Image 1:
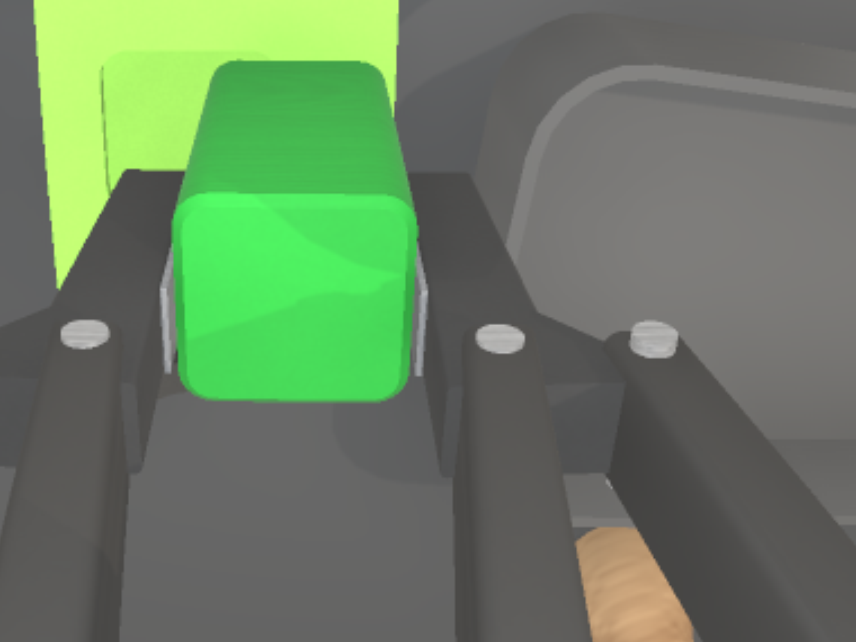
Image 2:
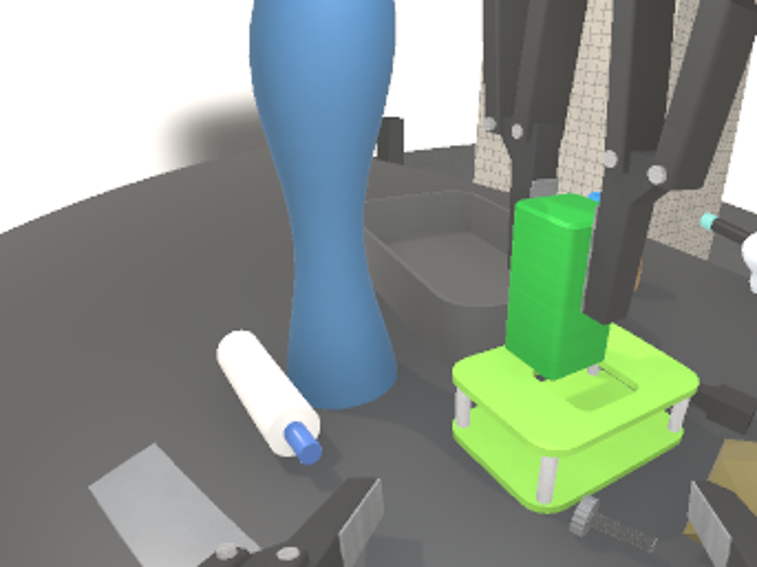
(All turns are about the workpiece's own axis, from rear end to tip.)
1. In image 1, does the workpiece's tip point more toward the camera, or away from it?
Away
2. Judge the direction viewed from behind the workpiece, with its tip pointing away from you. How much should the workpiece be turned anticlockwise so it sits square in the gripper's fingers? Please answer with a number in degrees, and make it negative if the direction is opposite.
0
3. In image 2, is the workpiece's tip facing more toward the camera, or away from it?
Away
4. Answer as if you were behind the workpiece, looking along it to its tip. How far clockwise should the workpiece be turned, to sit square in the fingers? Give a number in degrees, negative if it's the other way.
0
